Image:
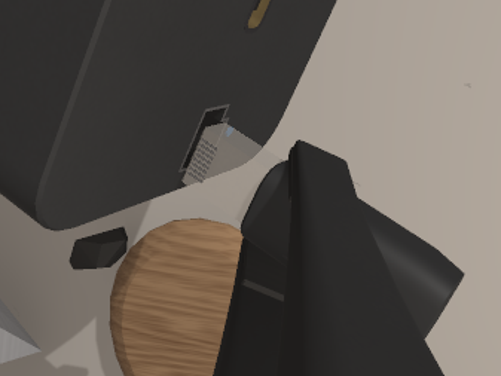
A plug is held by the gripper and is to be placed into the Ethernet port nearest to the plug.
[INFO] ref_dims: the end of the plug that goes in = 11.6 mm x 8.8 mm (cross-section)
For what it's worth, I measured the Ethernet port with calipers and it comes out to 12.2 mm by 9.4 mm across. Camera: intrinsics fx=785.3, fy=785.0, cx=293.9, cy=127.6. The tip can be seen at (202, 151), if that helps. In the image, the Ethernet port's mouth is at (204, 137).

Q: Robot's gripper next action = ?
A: Move the plug 2.2 mm up in the image. Then guide it straight in.
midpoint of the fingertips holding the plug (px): (293, 198)
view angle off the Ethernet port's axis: 66 degrees
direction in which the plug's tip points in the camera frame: [-0.80, -0.51, 0.32]
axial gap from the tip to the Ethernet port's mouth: 1.1 mm
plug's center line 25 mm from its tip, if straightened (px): (313, 226)
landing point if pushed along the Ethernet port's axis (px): (198, 148)
